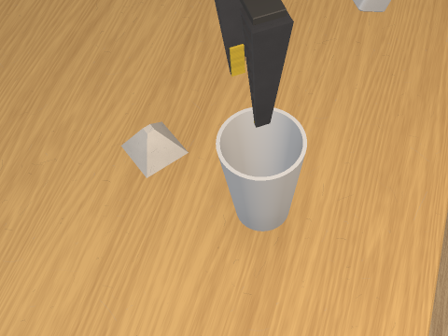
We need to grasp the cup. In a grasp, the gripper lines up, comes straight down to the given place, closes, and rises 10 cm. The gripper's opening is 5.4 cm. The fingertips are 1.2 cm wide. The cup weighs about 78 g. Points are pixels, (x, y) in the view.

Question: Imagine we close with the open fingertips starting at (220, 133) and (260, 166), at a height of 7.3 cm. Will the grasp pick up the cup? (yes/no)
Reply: yes
